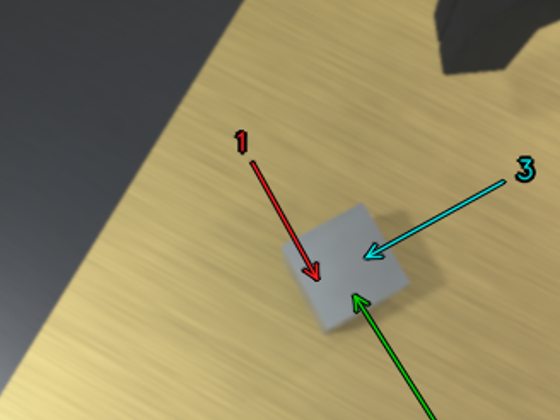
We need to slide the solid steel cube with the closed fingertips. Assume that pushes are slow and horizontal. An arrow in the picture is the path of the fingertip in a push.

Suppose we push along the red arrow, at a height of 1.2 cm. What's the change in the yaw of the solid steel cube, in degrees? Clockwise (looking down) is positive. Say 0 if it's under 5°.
-42

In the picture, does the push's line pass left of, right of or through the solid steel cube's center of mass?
Left of it

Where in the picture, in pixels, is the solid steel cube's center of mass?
(342, 271)

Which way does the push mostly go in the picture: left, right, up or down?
down
